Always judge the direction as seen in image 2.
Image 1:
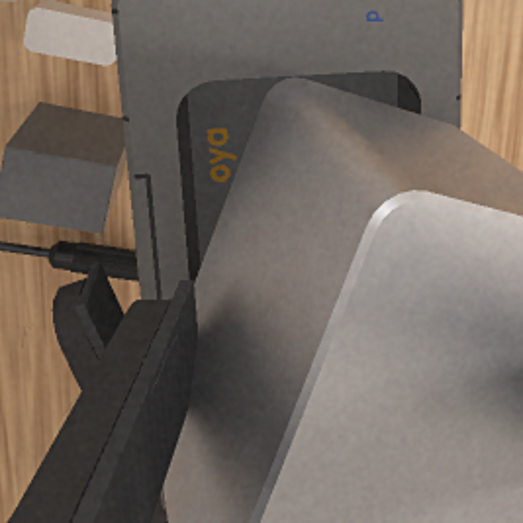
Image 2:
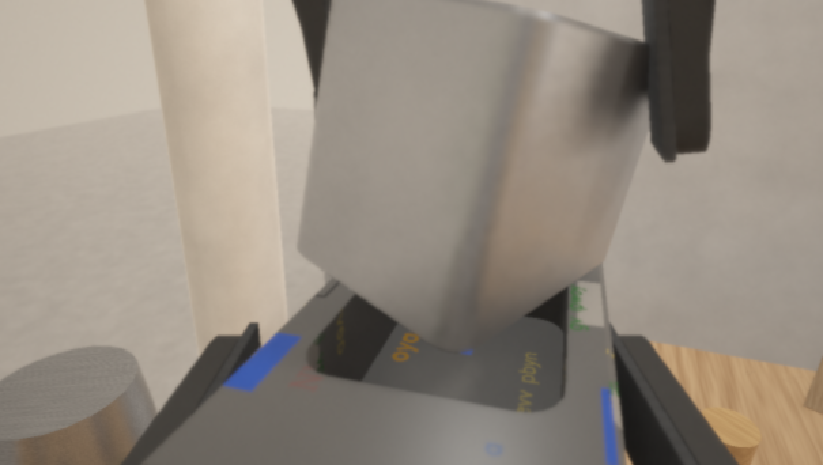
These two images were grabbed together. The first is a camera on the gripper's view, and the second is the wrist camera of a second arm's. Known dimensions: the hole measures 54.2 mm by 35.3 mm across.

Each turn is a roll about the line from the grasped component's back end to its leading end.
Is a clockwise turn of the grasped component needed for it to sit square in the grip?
No

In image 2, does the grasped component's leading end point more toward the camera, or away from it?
Away

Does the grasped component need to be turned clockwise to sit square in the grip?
No
